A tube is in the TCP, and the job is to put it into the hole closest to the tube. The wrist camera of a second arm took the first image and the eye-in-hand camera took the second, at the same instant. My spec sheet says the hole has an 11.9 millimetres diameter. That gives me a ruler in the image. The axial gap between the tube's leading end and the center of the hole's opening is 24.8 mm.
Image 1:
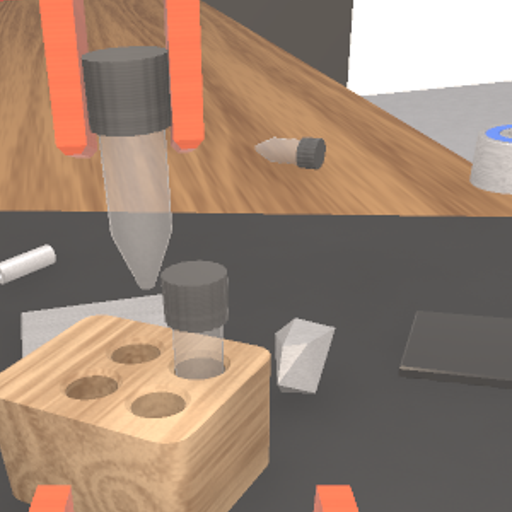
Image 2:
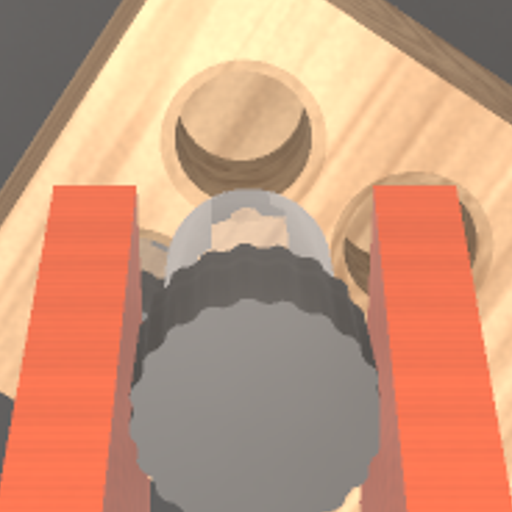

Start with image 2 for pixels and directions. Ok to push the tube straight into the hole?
Yes. It's lined up and straight, so push it straight in.
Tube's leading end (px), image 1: (147, 286)
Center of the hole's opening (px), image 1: (157, 400)
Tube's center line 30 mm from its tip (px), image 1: (129, 106)
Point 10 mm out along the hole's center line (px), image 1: (153, 357)
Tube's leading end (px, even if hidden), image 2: (246, 226)
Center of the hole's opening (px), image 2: (243, 142)
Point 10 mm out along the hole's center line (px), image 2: (245, 172)
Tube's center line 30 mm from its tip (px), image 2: (254, 372)
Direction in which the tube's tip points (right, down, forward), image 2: [-0.02, -0.36, 0.93]
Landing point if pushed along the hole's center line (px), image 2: (240, 142)
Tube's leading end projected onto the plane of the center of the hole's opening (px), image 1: (158, 400)
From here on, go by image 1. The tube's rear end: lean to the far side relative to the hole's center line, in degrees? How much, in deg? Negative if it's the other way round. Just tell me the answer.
0
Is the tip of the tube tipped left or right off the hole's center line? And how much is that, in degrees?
0°
